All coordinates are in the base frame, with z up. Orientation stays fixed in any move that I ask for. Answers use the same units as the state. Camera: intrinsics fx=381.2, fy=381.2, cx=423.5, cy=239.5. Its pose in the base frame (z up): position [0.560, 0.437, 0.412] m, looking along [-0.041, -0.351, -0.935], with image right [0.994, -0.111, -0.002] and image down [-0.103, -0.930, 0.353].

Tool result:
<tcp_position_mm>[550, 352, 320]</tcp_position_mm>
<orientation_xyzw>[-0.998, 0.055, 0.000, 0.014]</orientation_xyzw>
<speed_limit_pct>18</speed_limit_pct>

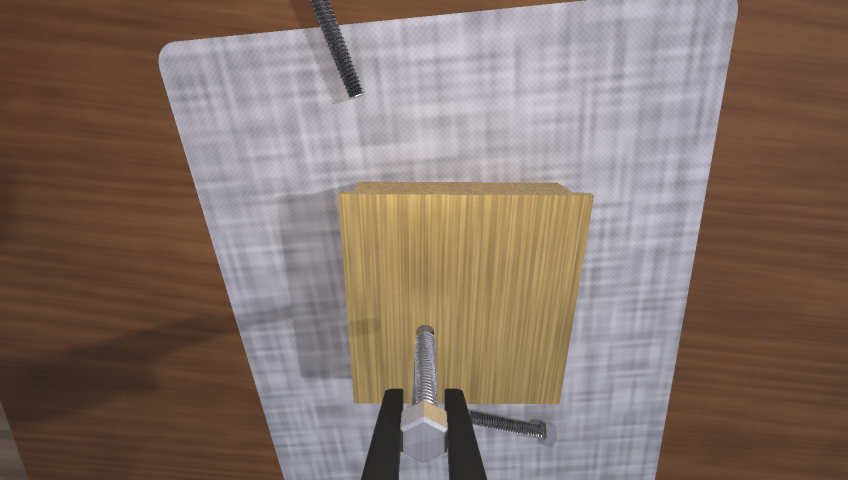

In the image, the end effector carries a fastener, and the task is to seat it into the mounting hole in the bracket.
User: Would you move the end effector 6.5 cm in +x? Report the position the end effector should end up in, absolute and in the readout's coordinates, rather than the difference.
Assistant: [615, 352, 320]

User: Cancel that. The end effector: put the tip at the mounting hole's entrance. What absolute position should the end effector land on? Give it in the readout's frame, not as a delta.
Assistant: [549, 341, 299]
